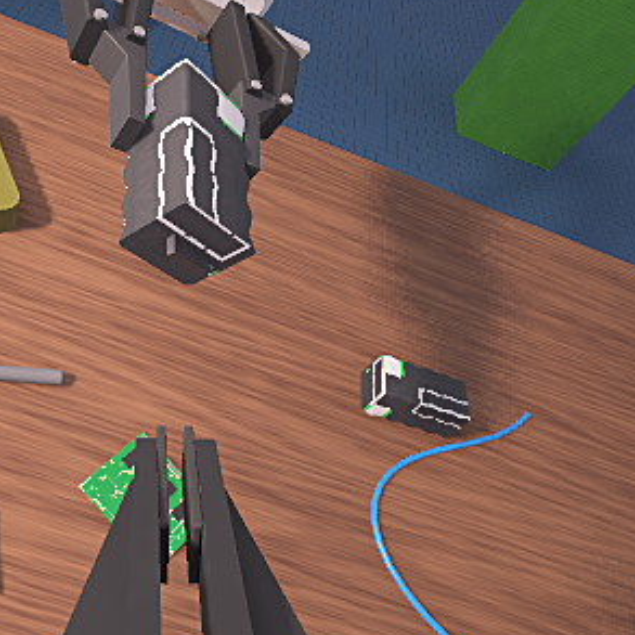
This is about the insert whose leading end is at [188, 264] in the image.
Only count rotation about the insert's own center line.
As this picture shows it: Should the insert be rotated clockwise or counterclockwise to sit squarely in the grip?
counterclockwise
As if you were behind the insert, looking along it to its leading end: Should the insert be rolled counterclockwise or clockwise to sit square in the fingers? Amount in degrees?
clockwise, 19.4 degrees
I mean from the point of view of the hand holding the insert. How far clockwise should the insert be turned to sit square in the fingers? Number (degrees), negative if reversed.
19.4
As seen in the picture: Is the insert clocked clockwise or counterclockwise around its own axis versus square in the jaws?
clockwise
